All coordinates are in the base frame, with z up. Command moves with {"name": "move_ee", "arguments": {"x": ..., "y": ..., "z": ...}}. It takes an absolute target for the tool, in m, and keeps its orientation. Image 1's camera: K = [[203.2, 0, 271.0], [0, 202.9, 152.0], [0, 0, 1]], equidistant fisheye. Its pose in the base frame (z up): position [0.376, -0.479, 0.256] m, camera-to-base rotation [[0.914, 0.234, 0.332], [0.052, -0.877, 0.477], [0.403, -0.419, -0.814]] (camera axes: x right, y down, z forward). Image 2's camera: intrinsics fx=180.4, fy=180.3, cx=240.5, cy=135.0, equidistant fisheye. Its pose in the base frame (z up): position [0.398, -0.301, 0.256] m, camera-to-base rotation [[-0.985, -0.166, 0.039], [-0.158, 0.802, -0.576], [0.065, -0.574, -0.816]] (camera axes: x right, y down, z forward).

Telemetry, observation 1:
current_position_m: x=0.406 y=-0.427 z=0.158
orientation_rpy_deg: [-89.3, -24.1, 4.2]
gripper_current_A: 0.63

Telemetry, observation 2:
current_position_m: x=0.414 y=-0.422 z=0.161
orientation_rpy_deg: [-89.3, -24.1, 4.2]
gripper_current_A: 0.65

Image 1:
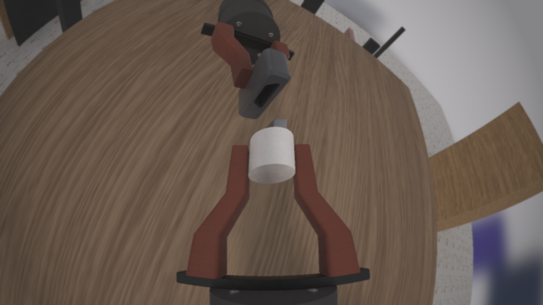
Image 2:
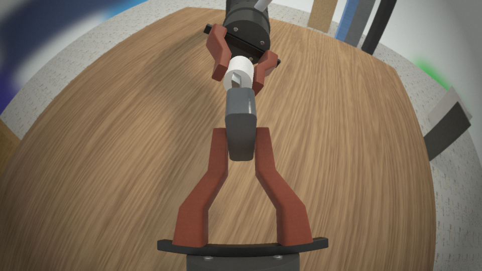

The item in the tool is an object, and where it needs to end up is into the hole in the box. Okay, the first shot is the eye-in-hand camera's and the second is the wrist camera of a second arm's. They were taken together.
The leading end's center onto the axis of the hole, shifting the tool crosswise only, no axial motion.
{"name": "move_ee", "arguments": {"x": 0.410, "y": -0.423, "z": 0.164}}
